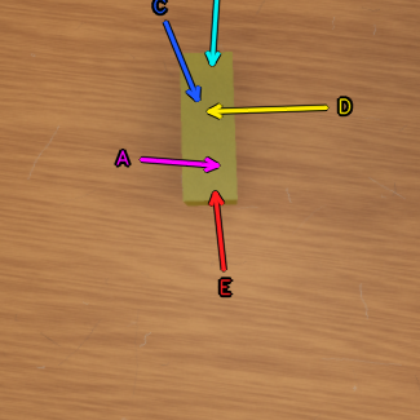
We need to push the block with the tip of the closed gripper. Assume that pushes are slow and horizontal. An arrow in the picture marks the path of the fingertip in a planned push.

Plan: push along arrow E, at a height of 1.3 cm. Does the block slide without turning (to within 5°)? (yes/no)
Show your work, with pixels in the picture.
The push goes from [223, 269] to [215, 193].
In the picture, it goes mostly up.
The center of mass is at [209, 131].
The push's line passes through the center of mass.
Pushing up, through the center of mass, slides it with almost no turn.
Answer: yes
